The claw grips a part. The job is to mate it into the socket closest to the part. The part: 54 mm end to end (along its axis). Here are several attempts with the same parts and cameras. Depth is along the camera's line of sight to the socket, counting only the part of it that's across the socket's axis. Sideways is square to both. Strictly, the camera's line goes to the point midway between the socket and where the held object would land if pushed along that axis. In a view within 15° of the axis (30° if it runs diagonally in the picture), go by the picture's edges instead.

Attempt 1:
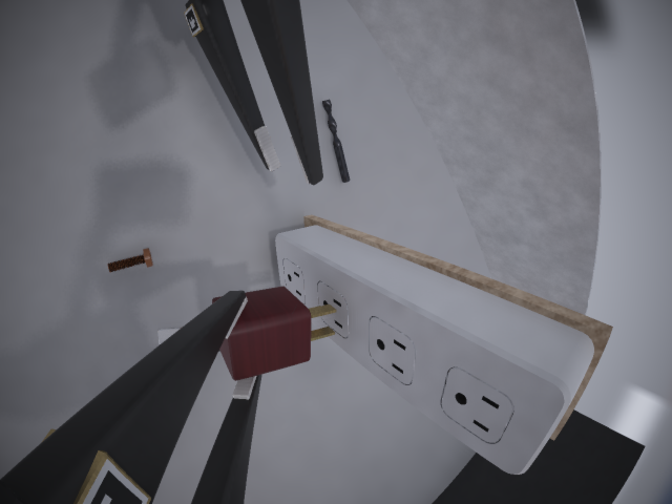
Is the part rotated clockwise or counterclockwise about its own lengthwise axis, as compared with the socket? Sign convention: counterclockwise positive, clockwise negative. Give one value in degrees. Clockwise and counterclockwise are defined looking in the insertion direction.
0
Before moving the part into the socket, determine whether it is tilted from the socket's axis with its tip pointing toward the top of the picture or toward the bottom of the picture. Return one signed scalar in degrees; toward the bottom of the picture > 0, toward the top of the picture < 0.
+7
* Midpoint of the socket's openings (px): (332, 309)
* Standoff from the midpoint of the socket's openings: 4.0 mm

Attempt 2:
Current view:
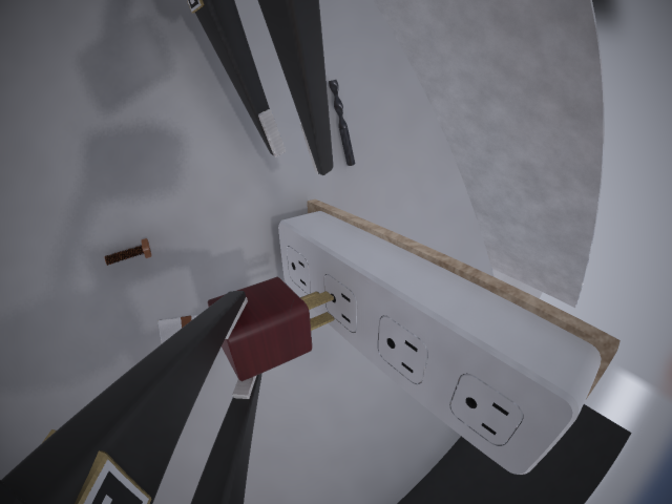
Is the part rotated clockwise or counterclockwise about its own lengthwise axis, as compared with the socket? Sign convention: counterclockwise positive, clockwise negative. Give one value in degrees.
-1
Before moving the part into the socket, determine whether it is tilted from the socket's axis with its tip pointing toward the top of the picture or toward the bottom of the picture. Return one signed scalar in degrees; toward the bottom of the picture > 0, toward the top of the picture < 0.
0
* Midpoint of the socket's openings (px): (339, 303)
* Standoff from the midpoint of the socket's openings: 6.2 mm

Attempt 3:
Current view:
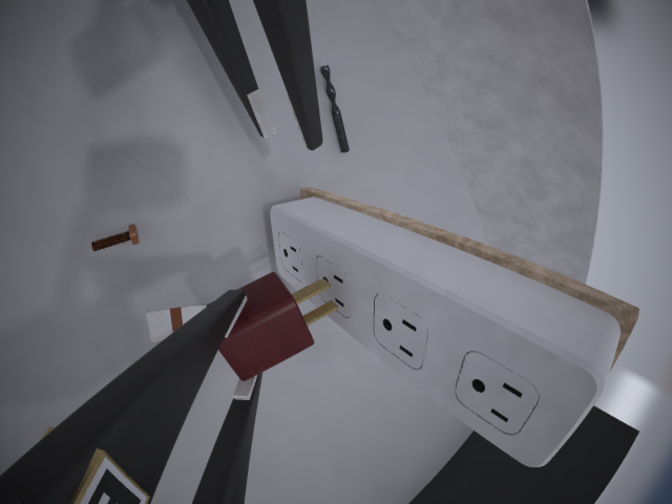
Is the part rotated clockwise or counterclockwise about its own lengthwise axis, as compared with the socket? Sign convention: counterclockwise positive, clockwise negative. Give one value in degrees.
+3
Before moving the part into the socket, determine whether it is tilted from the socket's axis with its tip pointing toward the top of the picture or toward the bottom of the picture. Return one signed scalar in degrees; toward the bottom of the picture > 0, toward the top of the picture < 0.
-7
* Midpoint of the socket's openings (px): (332, 286)
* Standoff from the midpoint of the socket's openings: 3.2 mm

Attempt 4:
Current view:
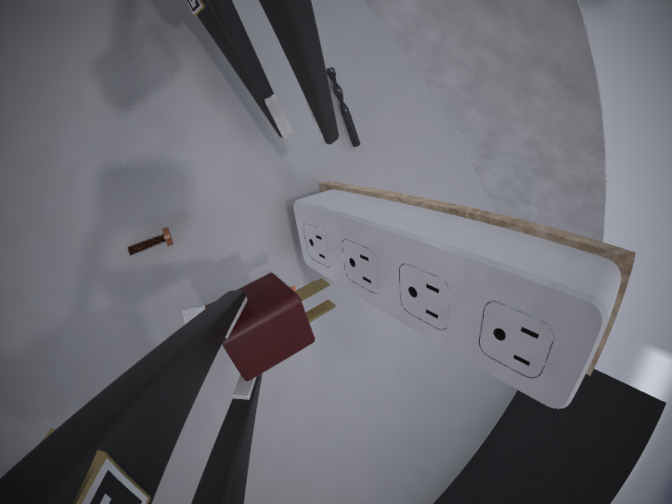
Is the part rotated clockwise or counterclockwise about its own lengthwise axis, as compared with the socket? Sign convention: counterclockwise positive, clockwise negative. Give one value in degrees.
0
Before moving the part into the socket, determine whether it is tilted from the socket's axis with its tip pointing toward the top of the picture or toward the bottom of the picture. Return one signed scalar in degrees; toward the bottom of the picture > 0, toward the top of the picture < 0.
-4
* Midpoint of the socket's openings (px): (359, 265)
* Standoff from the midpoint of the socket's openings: 23.0 mm

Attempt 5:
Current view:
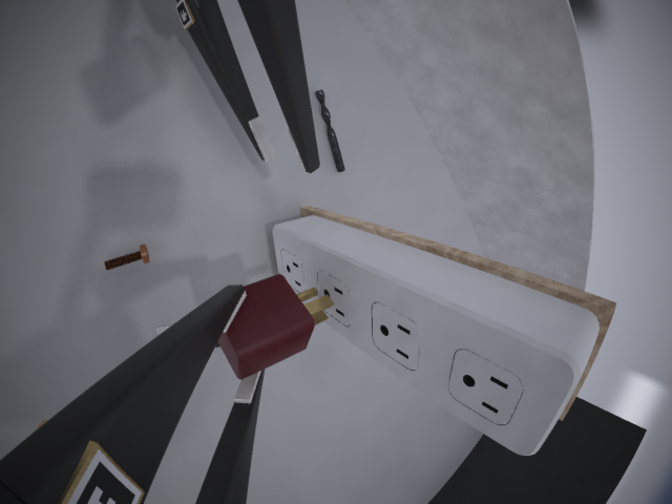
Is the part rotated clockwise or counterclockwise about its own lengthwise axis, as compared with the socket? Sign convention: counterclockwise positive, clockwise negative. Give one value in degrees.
-29
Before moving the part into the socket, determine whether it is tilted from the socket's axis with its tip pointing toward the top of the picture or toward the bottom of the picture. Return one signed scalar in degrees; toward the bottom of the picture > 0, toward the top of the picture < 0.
-1
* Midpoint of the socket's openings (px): (333, 298)
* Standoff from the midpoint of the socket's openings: 5.1 mm
